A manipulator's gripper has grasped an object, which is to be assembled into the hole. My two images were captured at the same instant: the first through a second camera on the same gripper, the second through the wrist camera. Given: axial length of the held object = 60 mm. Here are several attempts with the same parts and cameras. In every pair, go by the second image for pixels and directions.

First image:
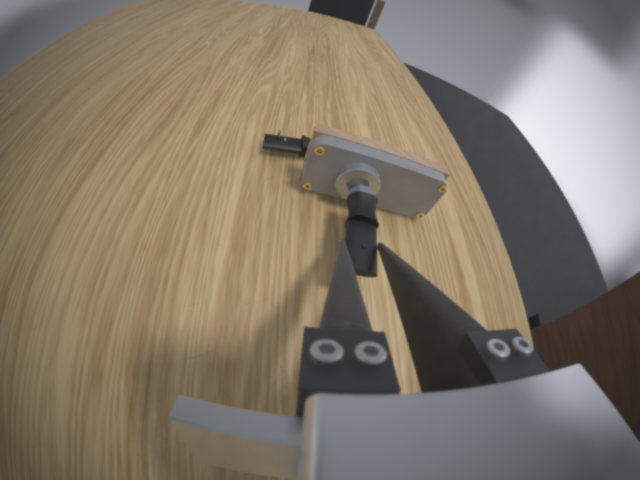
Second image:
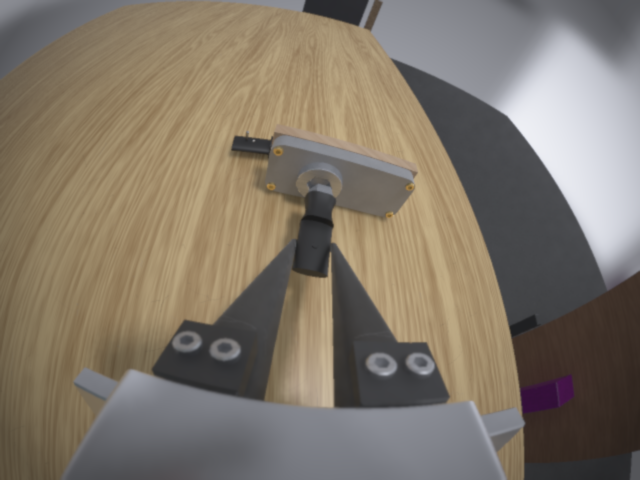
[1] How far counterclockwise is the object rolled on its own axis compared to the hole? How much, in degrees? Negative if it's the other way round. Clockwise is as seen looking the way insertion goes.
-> 0
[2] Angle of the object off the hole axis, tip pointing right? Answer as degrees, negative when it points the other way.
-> 2
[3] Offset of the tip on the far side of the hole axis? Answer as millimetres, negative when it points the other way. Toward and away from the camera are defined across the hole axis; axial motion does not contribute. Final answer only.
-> -4.1
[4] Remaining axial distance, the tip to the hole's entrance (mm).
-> 9.7 mm

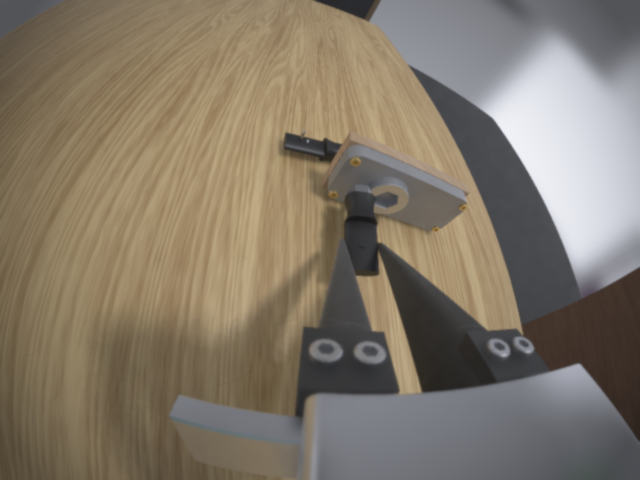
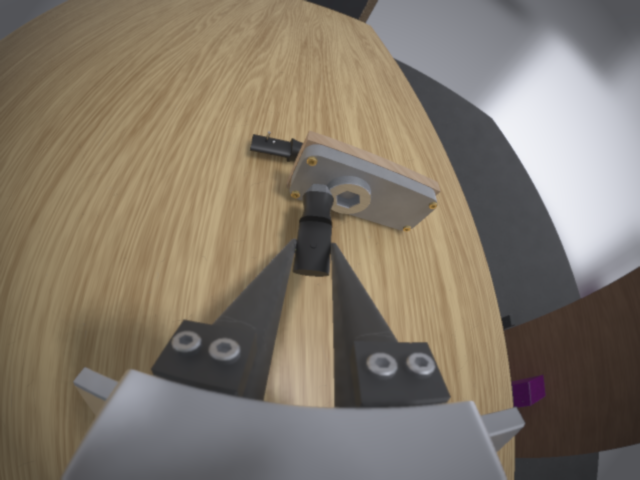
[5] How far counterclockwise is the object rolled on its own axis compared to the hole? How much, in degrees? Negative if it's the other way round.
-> 17
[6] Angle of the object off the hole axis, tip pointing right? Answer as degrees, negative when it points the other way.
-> 1
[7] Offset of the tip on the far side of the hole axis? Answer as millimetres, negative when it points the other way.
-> -7.4
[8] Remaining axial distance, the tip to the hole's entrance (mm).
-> 0.5 mm

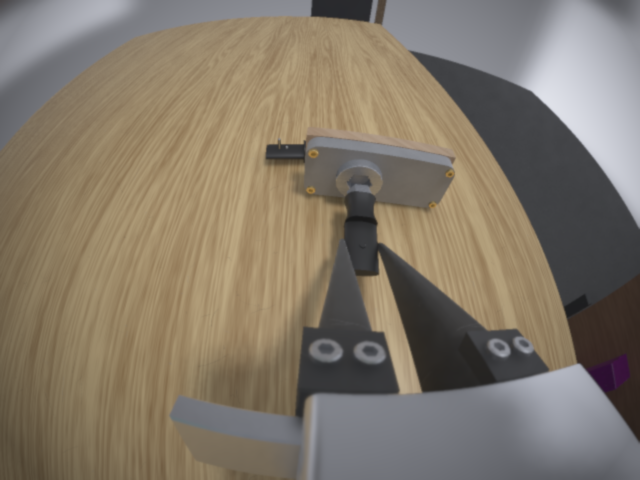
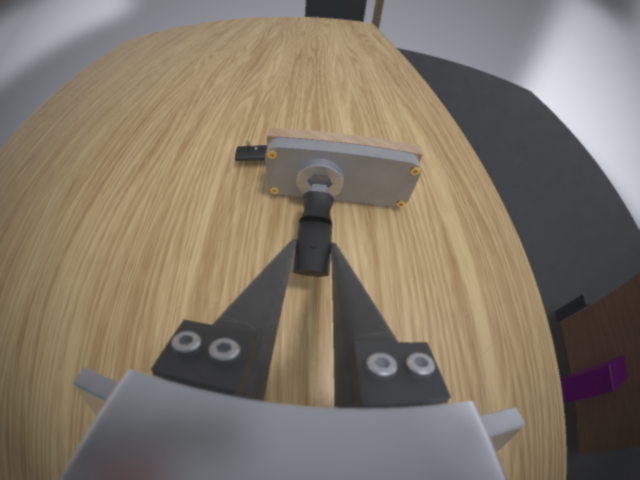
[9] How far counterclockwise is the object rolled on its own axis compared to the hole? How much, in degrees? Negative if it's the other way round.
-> 0
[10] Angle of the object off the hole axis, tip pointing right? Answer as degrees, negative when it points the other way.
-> 0
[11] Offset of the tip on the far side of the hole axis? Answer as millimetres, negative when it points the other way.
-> 0.0
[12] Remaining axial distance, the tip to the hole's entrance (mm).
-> 8.1 mm

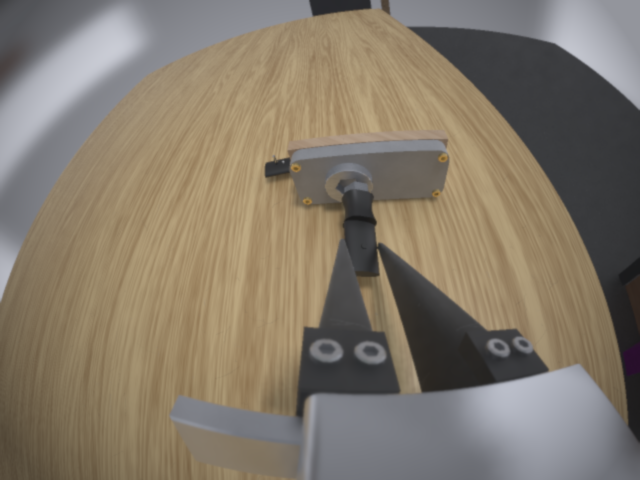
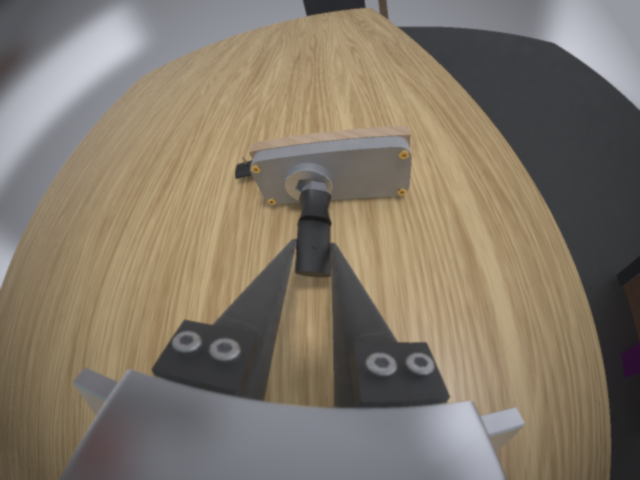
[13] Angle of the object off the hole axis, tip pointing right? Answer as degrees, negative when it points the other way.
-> -3
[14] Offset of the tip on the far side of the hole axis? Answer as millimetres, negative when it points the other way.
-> -2.6
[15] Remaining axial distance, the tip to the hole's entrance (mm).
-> 3.2 mm
